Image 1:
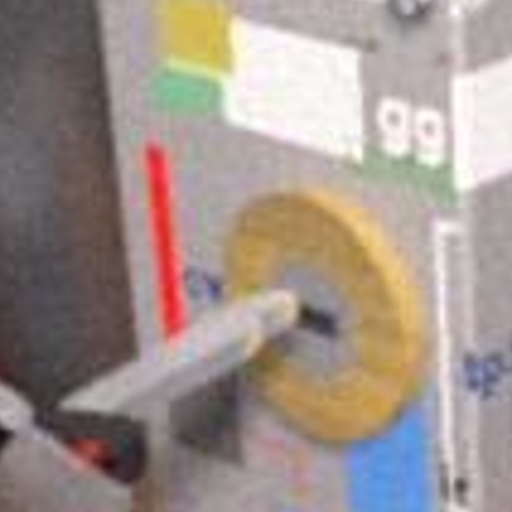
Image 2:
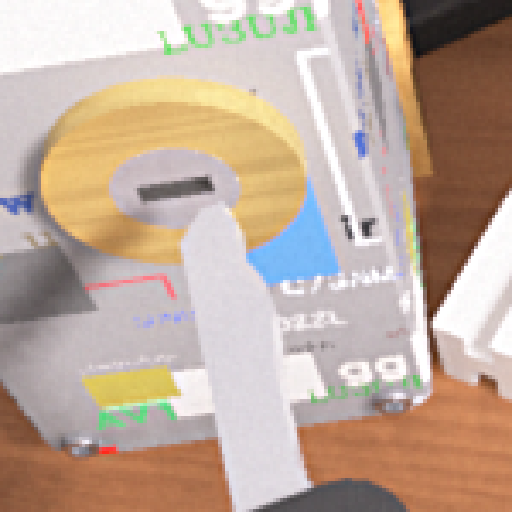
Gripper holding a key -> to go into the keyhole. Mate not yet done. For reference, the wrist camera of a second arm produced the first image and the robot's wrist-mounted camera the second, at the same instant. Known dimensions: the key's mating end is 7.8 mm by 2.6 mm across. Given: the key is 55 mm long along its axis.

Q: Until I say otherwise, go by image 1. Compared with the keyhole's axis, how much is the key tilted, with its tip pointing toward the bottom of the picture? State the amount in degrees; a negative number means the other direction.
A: -4
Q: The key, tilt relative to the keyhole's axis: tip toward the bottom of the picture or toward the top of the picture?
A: Up
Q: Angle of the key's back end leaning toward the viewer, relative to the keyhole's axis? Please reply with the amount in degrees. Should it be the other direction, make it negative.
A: +9
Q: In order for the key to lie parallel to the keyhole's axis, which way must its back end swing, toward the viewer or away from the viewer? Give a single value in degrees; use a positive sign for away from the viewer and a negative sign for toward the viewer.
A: +9
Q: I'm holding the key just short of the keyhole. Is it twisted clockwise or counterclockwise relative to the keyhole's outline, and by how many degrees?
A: Counterclockwise, 7 degrees.
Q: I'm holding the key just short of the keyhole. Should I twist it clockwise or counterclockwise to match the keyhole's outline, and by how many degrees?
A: Clockwise, 7 degrees.
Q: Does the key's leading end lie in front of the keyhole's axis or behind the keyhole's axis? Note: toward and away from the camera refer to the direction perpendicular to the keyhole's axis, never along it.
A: In front
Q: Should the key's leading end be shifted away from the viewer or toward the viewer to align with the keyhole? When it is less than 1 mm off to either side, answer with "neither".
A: Away
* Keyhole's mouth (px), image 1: (310, 319)
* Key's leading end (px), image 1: (287, 303)
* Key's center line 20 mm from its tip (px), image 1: (170, 374)
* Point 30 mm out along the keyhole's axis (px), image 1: (103, 415)
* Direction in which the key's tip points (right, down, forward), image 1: [0.53, -0.47, 0.70]
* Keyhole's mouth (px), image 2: (175, 189)
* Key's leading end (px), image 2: (216, 212)
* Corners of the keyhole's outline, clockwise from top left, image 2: (134, 187), (208, 175), (215, 191), (142, 203)
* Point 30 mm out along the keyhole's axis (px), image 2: (171, 439)
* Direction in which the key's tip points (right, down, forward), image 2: [-0.24, -0.76, 0.60]
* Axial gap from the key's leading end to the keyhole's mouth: 9 mm
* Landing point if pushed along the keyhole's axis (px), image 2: (216, 141)
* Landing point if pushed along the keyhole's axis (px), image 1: (348, 275)
